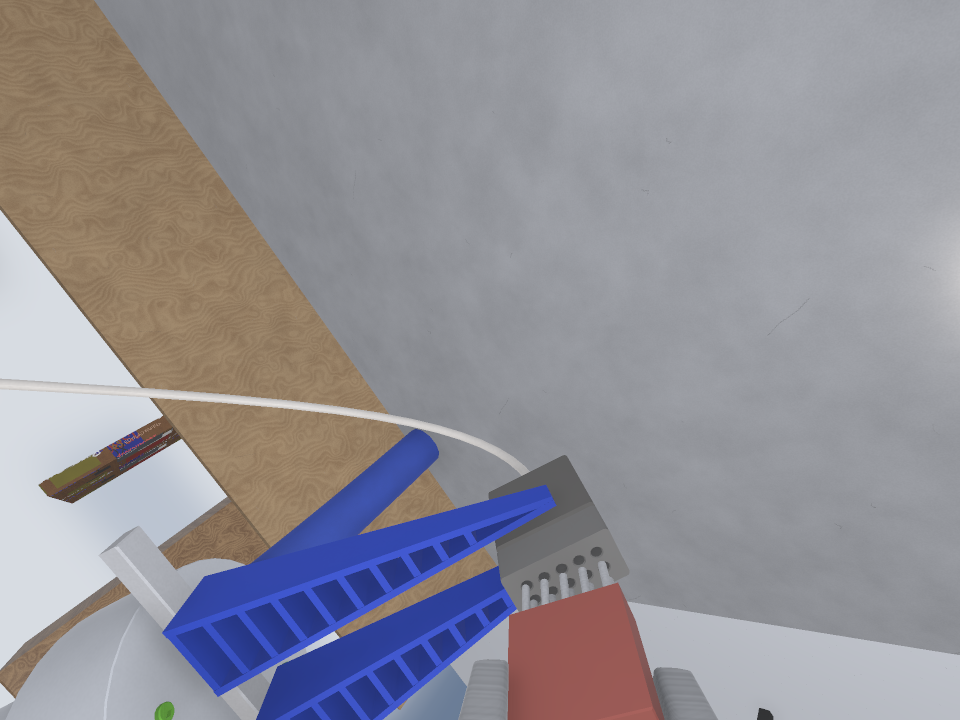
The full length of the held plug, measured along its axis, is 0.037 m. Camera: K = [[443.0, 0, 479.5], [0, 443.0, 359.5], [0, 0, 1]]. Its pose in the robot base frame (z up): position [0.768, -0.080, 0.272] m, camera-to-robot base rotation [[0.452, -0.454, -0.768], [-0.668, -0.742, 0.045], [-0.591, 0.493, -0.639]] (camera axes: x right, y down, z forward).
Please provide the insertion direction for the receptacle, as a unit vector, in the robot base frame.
[-0.67, 0.26, -0.70]
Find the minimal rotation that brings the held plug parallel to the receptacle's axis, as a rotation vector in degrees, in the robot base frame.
[4, 8, -1]
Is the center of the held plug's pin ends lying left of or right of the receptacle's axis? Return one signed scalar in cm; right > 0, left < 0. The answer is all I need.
-0.03
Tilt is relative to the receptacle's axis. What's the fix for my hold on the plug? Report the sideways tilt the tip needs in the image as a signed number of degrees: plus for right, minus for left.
-9°
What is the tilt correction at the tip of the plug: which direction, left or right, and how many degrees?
Left, 9°
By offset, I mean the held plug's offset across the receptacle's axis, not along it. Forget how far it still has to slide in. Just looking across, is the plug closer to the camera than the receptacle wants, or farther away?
closer
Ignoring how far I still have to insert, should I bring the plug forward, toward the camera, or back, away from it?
I should bring it back.
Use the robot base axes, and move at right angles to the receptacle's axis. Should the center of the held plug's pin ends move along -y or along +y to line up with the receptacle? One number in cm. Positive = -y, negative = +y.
0.19
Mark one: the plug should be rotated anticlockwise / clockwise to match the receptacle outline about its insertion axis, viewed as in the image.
anticlockwise
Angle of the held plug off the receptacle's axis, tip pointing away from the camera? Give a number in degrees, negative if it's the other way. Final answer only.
0
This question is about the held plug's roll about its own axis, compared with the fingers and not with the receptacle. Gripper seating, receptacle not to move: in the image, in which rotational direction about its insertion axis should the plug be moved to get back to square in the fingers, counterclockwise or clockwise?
Clockwise
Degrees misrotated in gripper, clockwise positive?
-23°
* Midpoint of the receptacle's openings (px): (565, 576)
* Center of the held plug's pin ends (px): (567, 583)
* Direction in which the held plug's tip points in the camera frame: [0.09, -0.28, 0.96]
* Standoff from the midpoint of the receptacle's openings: 0.47 cm
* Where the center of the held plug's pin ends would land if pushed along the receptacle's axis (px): (562, 570)
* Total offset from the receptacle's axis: 0.20 cm
